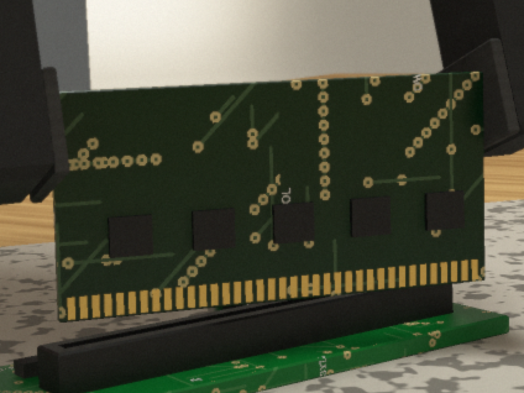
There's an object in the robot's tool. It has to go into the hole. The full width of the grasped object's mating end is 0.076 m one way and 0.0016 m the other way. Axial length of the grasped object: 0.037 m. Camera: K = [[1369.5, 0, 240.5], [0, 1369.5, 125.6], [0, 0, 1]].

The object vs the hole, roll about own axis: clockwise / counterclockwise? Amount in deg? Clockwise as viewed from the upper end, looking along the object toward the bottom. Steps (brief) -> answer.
Across its bottom, its midline runs from (68, 321) to (474, 280)
Matched to the hole, that would run from (89, 334) to (442, 271)
So it's rolled about 16° clockwise
Answer: Clockwise, 16 deg
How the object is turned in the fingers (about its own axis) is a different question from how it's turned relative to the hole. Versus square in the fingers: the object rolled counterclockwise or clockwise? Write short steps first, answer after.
Across its bottom, its midline runs from (68, 321) to (474, 280)
Square in the fingers, that would run from (71, 323) to (469, 278)
So it's rolled about 3° clockwise
Answer: Clockwise
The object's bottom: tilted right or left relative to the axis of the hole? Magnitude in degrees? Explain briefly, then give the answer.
Bottom at (281, 299)
30 mm back along its center line: (277, 123)
If it were straight, that would be at (274, 123)
The difference has a component of 2.6 px right
At about 5.99 px/mm, that's 2.6 / 5.99 = 0.4 mm
Its upper end leans asin(0.4 / 30) = 1° that way, so its bottom points left
Answer: Left, 1 deg
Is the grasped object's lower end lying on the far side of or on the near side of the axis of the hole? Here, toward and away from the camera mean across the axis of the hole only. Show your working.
Bottom at (281, 299), hole at (261, 307)
Gap along the axis ≈ 2.6 mm
Pushed straight in, it lands at (282, 314)
Its miss has a component of 7.8 px to the near side
Scale that way ≈ 1.34 px/mm
Offset = 7.8 / 1.34 = 5.8 mm
Answer: Near side
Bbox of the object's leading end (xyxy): [67, 279, 476, 322]
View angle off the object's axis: 77 deg
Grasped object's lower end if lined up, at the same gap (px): (260, 293)
